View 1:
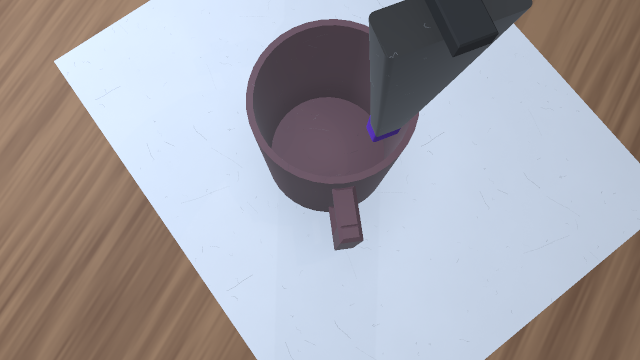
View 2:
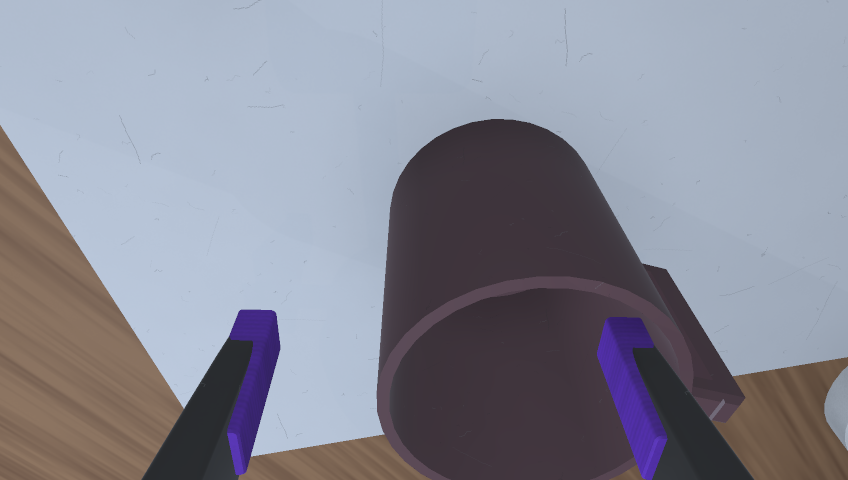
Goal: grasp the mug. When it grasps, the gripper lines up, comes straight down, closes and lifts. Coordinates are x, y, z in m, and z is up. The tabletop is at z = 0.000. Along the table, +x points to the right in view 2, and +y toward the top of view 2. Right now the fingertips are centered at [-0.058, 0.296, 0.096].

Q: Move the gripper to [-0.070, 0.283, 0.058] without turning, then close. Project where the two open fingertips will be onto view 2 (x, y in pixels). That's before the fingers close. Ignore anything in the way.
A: [271, 286] and [530, 292]

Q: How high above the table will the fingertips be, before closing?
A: 0.058 m

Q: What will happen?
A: It's held firmly, and lifts cleanly.
